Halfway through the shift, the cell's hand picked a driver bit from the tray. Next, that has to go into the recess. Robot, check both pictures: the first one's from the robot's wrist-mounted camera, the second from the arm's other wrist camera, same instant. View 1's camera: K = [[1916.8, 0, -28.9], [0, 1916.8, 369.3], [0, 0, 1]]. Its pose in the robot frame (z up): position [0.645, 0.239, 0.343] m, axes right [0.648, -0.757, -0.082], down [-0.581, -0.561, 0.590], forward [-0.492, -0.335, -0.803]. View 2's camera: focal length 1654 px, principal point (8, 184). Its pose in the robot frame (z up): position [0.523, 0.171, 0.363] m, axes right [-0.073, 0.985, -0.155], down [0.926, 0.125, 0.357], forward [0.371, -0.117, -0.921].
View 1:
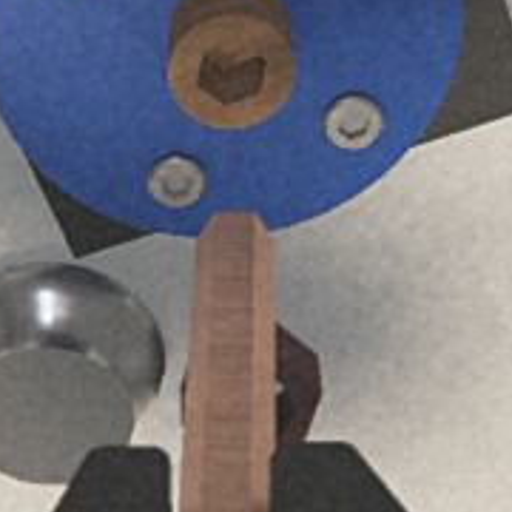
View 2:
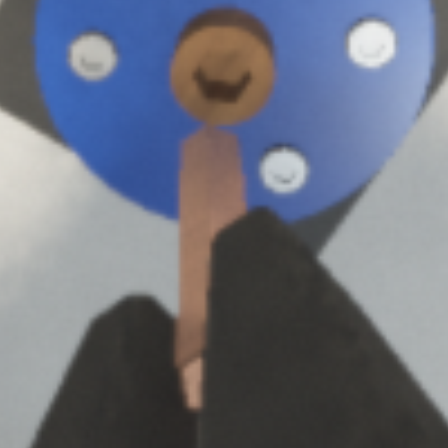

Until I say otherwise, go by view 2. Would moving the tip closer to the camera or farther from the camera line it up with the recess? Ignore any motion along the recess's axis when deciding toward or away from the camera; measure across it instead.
farther

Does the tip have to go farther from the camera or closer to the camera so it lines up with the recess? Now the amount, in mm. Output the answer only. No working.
0.9 mm farther

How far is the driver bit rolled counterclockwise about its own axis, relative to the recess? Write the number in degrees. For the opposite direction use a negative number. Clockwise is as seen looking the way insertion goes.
-20

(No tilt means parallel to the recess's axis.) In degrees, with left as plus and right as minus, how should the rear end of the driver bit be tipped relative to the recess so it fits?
+3°

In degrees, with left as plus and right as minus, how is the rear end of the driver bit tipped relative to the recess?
-3°

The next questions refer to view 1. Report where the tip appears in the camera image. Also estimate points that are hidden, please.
(234, 239)

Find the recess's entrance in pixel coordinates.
(231, 73)

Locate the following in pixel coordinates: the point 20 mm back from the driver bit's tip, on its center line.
(230, 367)

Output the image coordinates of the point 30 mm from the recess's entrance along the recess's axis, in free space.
(240, 231)

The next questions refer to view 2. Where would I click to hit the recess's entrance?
(222, 76)

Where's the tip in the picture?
(211, 153)

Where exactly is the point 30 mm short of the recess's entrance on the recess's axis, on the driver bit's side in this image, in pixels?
(212, 161)

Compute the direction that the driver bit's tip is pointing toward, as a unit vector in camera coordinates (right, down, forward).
[0.10, -0.35, 0.93]

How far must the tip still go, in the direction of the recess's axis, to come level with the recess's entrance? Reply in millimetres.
30.1 mm

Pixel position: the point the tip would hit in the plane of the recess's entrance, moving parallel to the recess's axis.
(221, 69)

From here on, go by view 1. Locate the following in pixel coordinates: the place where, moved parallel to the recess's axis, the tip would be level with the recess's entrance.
(226, 80)

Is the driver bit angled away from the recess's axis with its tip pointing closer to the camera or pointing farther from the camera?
farther

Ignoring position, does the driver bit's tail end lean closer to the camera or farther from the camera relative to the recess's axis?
closer

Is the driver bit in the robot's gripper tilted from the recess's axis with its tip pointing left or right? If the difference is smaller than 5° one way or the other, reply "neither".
neither

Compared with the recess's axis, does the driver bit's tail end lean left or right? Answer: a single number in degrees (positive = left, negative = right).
2

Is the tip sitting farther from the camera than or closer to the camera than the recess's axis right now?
farther

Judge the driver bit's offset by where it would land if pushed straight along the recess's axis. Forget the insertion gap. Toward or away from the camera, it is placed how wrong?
Too far away from the camera
